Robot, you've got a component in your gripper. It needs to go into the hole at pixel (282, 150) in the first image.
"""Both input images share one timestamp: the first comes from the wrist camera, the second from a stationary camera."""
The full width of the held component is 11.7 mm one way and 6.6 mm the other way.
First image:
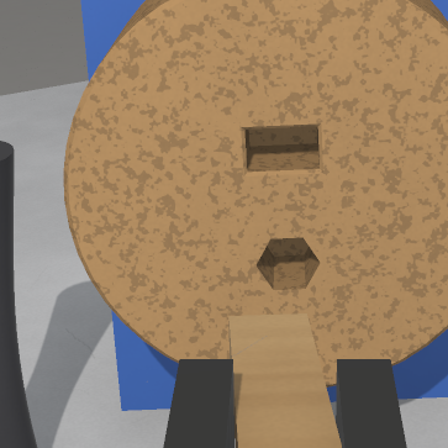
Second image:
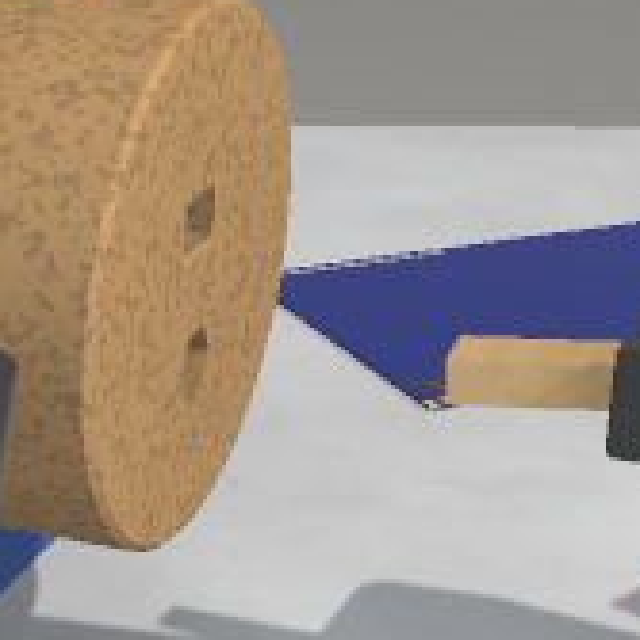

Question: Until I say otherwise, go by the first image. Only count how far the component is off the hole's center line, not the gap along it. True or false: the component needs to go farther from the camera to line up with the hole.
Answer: False
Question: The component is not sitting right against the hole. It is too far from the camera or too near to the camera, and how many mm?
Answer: Too far from the camera, by 15.5 mm.
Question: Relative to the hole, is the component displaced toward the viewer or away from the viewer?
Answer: Away from the viewer
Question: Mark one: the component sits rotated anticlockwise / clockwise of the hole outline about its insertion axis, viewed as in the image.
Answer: clockwise
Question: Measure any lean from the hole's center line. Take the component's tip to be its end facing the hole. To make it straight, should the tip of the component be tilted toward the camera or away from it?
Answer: The tip should be tilted 6° toward the camera.
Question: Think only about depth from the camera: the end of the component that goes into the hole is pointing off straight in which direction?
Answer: Away from the camera
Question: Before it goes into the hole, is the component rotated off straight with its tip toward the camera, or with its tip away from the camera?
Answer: It's rotated with its tip away from the camera.
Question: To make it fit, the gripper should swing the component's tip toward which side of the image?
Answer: Right
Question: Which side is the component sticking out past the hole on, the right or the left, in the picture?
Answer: left
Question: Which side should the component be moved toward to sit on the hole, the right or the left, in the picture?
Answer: right
